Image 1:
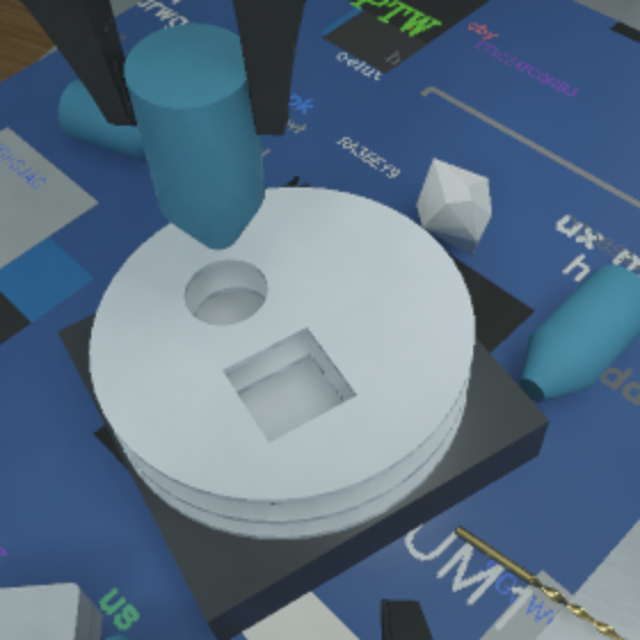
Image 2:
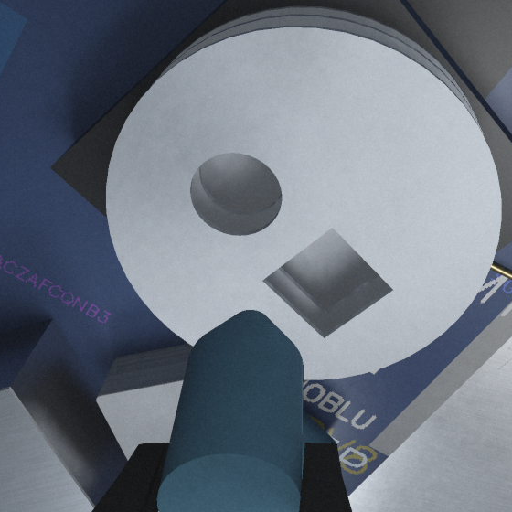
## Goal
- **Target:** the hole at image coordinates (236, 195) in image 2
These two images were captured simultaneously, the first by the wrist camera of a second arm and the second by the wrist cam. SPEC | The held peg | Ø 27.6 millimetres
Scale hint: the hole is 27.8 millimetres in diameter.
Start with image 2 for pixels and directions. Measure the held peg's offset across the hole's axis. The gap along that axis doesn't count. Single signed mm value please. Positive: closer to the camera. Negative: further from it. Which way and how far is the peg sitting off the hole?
-12.5
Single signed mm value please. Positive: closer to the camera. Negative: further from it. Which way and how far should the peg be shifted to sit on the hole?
12.5
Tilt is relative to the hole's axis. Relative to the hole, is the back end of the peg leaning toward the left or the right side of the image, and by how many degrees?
Toward the right side, 3 degrees
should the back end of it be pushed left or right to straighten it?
left
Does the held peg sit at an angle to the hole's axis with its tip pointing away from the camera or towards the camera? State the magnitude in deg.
1° towards
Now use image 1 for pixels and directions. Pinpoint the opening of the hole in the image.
(226, 291)
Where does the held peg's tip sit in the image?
(219, 235)
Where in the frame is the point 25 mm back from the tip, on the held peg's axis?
(207, 168)
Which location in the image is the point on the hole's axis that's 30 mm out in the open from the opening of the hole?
(210, 228)
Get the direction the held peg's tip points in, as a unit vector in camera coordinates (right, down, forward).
[0.02, 0.52, 0.85]
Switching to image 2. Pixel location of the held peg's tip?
(251, 326)
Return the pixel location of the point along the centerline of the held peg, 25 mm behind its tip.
(243, 392)
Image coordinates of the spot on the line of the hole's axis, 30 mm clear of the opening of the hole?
(219, 243)
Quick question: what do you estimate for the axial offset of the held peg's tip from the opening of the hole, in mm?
45.4
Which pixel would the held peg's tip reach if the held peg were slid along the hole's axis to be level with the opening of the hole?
(269, 241)
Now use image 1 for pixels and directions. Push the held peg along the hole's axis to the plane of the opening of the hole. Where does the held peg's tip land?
(242, 333)
